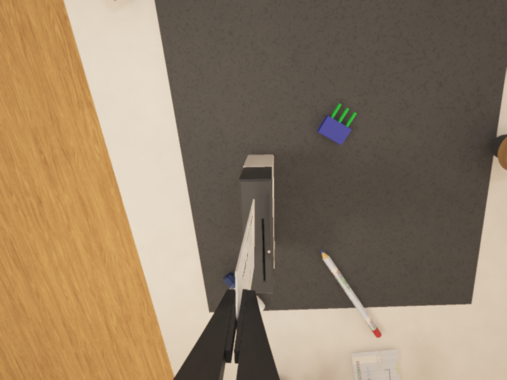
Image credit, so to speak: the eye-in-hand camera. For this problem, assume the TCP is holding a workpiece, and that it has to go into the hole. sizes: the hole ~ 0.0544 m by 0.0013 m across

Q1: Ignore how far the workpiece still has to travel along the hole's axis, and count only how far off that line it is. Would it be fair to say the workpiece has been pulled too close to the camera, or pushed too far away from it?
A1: pulled
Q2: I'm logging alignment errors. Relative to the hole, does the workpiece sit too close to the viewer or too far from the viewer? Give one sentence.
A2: It sits too close to the viewer.
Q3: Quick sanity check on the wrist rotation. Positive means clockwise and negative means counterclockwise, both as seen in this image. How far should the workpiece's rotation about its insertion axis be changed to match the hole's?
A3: -2°
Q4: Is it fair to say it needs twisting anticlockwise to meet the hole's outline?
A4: Yes
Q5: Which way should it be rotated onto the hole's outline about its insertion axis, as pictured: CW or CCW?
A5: CCW
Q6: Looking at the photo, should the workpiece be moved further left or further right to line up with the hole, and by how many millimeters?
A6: Further right, 9 mm
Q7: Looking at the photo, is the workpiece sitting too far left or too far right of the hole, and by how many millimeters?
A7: Too far left, 9 mm
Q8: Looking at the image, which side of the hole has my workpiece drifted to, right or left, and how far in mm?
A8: Left, 9 mm
